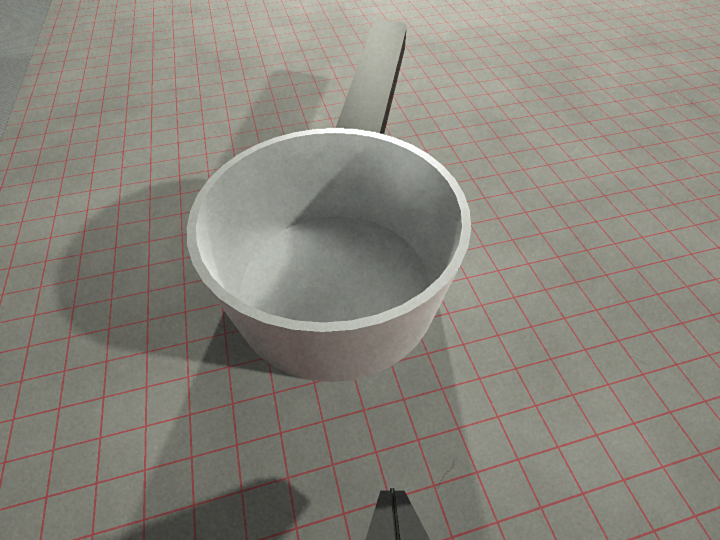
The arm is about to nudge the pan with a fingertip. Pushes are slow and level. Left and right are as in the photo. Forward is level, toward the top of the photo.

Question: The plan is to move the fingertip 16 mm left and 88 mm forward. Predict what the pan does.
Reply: It slides along with almost no turn.
